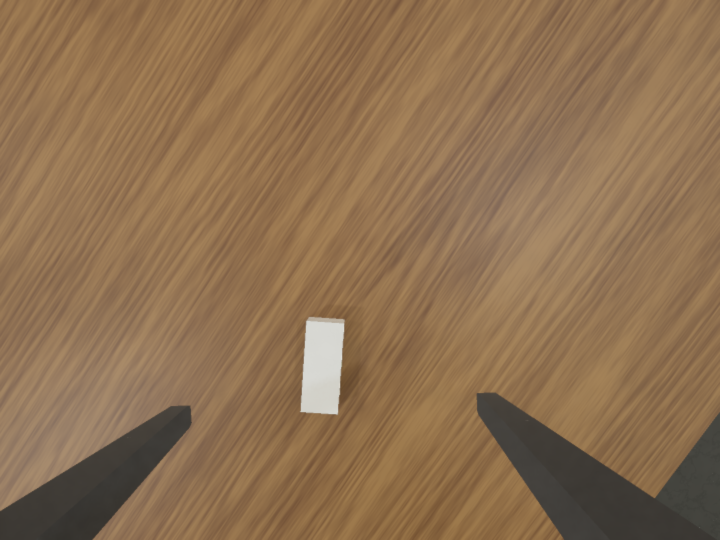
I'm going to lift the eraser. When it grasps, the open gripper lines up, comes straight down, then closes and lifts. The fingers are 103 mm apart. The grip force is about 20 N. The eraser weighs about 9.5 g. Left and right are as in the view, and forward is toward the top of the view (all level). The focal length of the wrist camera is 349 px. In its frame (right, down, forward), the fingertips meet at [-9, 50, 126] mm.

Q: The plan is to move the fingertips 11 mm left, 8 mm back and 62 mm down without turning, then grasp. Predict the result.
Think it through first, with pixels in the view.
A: Open fingertips: [225, 374] and [417, 366]
Their height above the table: 16 mm
Way in: clear.
Between the pads: nothing. They close 5 mm short of it.
Answer: The fingers miss it, and close on air.

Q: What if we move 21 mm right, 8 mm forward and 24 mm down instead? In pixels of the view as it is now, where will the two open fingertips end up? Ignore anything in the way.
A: [267, 368] and [507, 358]

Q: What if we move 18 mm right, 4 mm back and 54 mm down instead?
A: [276, 371] and [475, 363]
